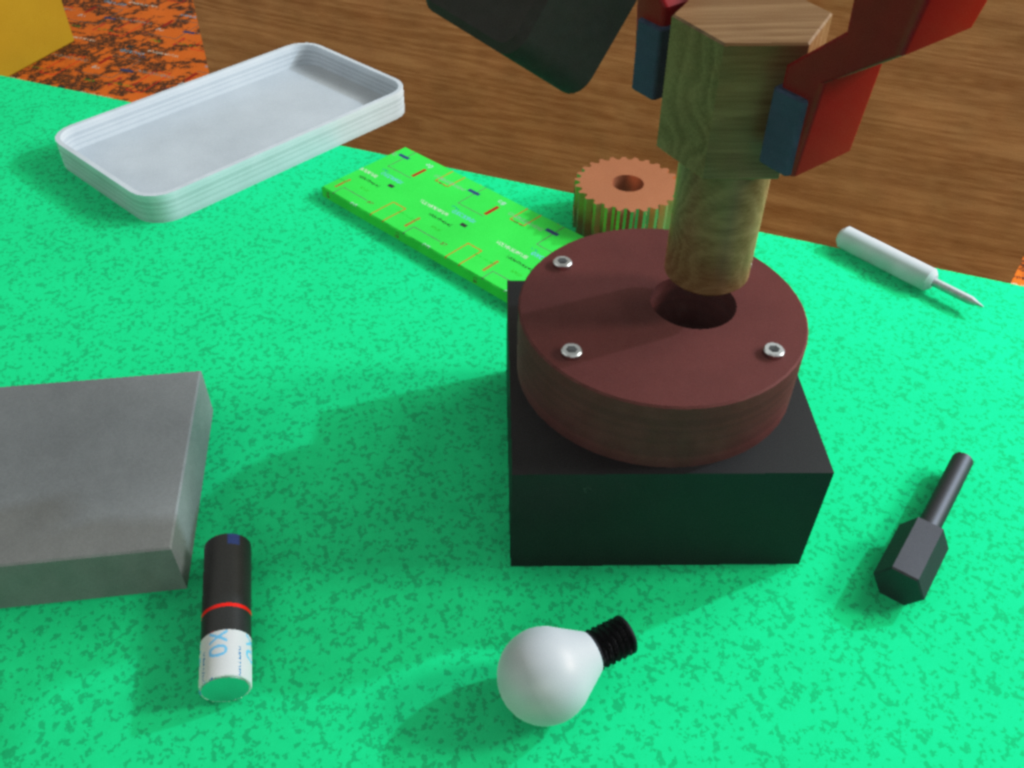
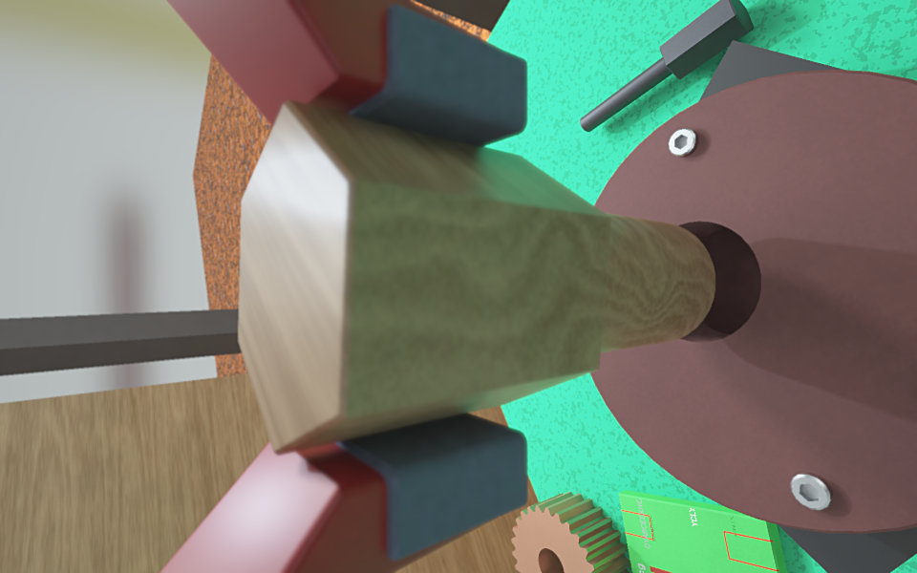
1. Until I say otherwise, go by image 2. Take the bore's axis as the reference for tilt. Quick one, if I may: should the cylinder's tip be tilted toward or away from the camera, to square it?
Toward
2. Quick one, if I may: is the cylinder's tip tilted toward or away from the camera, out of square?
Away
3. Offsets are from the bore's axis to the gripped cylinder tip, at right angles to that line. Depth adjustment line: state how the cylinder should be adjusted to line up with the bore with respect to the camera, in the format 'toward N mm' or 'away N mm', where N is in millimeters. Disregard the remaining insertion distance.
toward 3.2 mm
